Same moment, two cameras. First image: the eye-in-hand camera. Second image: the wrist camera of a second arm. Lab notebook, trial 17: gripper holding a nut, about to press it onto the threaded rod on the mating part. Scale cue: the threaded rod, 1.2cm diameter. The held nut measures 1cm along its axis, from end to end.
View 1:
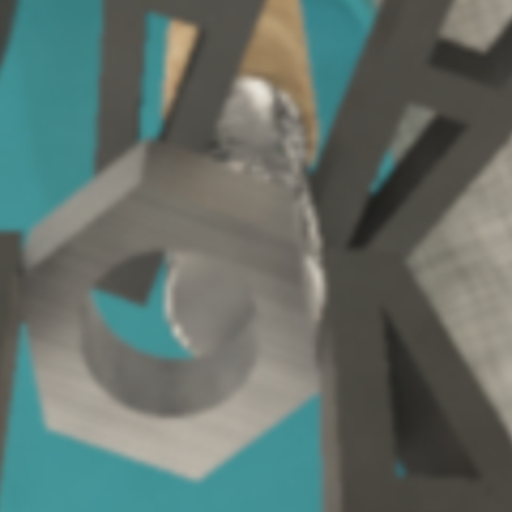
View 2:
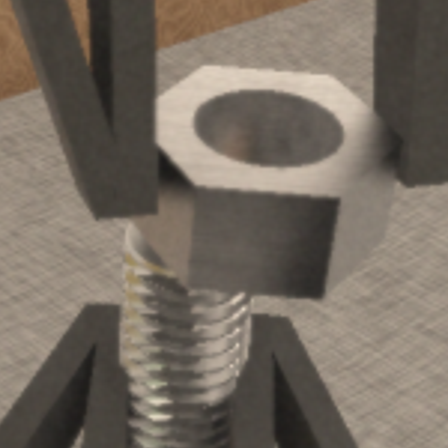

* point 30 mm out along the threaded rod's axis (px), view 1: (250, 490)
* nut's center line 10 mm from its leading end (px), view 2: (268, 129)
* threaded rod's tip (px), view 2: (191, 236)
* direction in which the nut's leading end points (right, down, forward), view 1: [0.08, -0.35, 0.93]
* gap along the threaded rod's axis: 1.3 mm

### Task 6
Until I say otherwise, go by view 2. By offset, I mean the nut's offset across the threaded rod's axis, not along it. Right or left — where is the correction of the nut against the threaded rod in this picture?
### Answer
Left

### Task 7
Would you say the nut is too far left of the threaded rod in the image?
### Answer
No
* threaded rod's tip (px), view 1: (244, 300)

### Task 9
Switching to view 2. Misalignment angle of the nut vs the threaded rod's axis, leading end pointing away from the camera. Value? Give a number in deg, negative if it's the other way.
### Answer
0
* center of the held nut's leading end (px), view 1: (175, 279)
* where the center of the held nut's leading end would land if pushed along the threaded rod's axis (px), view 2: (253, 242)
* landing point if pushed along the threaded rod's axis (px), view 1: (176, 273)

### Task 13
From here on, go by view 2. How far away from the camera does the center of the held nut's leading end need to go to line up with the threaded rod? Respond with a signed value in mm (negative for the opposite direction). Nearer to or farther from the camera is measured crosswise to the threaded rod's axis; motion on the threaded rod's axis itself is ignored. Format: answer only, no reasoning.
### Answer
0.1
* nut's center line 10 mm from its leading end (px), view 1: (169, 333)
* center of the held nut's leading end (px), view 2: (255, 230)

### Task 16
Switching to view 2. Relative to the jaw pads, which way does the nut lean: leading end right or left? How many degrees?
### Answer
1° left

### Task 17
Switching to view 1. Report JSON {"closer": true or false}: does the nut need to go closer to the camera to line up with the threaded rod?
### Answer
{"closer": false}

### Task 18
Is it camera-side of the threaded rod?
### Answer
Yes.

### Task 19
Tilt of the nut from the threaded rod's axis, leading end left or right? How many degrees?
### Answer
1° right
